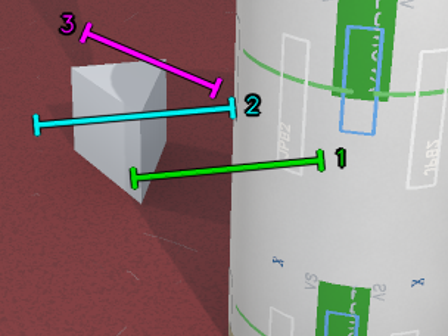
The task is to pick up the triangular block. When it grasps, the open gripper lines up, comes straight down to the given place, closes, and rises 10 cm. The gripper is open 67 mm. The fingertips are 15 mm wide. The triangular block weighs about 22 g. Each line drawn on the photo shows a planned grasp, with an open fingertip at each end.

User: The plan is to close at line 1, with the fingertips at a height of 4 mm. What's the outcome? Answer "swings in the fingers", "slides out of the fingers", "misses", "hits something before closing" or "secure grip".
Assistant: hits something before closing
